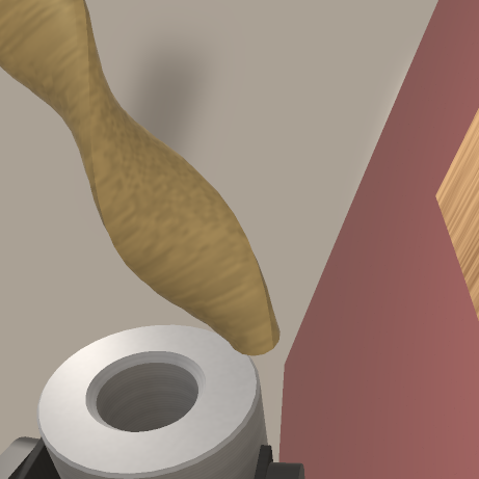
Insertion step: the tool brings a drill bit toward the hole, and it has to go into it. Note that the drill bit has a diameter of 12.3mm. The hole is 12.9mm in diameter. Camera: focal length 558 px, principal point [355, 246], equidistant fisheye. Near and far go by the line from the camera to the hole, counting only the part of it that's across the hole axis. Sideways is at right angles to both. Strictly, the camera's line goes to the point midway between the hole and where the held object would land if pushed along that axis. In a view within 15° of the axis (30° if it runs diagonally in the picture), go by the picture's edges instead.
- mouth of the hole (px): [144, 388]
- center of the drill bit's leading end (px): [252, 333]
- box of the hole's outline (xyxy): [93, 355, 196, 425]
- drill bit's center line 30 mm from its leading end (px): [88, 108]
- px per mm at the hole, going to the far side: 5.3
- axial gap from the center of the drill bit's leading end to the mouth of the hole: 6.5 mm
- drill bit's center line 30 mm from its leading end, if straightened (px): [230, 58]
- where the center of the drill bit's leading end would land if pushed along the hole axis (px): [257, 377]

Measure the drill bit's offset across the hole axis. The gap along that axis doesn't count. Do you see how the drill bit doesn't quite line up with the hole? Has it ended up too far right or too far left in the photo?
It's ended up too far right.

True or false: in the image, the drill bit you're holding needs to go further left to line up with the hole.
True

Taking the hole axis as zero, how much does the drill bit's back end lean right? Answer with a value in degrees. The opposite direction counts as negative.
-27.8

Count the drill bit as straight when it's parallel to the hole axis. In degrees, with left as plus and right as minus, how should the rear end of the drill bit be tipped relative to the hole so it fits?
-27.8°
